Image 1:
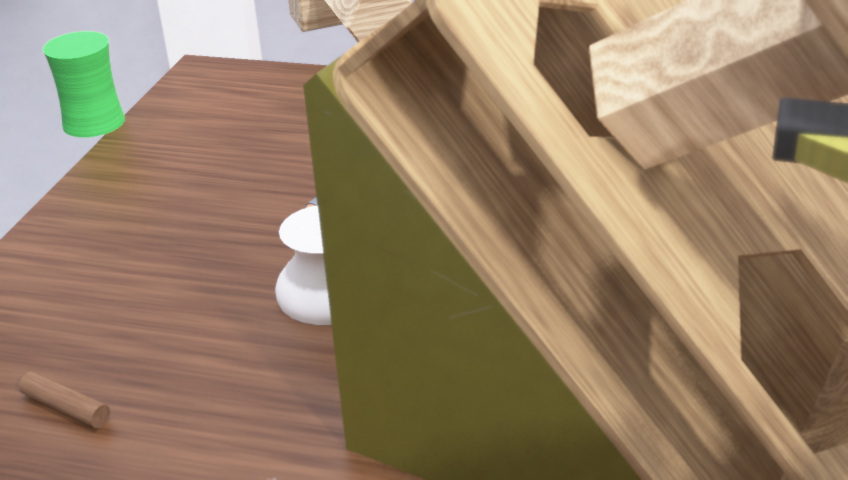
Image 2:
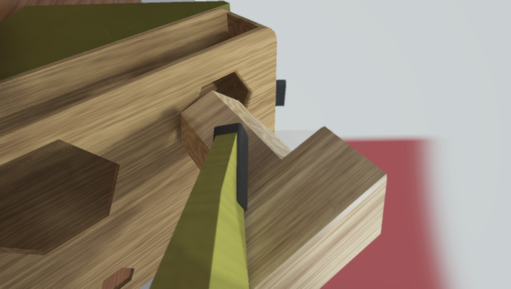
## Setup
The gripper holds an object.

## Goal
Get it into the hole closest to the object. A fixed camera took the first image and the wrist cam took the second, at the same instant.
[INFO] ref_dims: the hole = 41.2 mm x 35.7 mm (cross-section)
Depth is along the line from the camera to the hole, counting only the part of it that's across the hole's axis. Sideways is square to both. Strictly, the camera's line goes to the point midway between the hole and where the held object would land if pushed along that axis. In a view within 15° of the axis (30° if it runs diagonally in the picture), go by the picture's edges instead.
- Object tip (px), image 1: [631, 99]
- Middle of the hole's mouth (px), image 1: [594, 68]
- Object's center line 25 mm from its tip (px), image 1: [721, 62]
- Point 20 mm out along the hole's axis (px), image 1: [656, 25]
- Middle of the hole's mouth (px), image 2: [223, 108]
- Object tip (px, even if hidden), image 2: [209, 120]
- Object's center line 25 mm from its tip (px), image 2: [234, 149]
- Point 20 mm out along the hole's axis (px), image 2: [248, 126]
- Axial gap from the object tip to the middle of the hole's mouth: 3 mm
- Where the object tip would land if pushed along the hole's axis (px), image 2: [206, 118]
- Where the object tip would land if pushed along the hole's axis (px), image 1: [623, 104]
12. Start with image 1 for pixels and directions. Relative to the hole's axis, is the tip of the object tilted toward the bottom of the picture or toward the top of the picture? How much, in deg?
8.7 degrees up
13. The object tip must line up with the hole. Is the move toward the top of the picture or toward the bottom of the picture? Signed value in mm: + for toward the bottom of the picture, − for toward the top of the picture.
-11
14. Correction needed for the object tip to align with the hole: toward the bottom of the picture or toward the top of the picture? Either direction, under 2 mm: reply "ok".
Up
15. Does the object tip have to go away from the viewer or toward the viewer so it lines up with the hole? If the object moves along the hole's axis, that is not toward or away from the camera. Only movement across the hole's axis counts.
Toward
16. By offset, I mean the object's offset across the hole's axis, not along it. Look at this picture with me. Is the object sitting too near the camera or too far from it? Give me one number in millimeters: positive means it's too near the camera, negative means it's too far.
-2 mm
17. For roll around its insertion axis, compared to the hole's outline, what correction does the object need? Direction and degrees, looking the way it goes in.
Clockwise 19.1°
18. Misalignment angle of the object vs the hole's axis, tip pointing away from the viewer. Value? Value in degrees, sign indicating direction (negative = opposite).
-1.4
